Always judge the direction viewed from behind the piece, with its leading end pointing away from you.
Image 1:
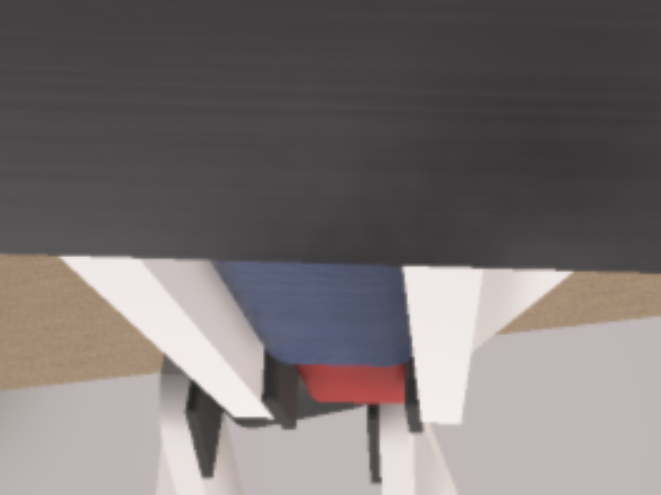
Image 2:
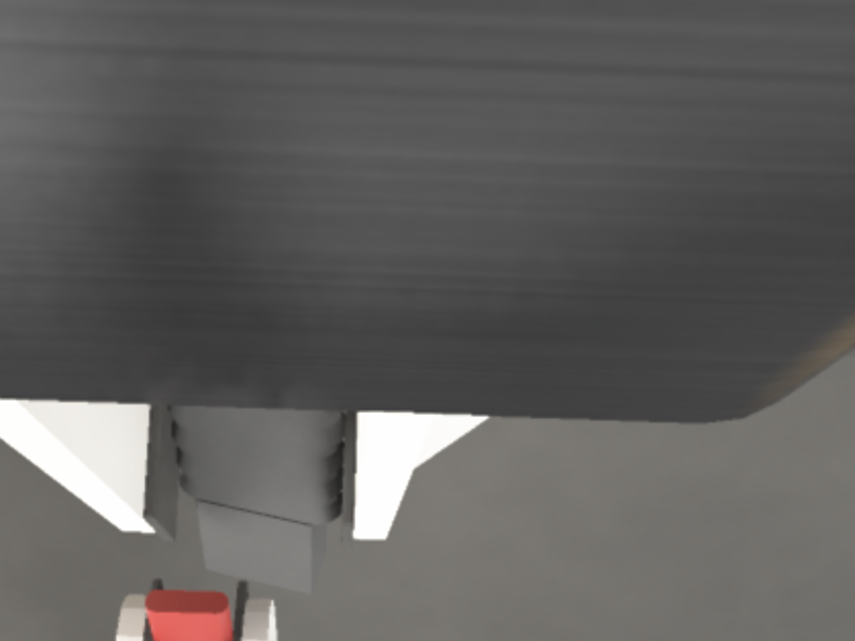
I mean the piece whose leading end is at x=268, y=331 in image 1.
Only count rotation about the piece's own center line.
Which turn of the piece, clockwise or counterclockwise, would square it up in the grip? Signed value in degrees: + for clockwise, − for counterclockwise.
-13
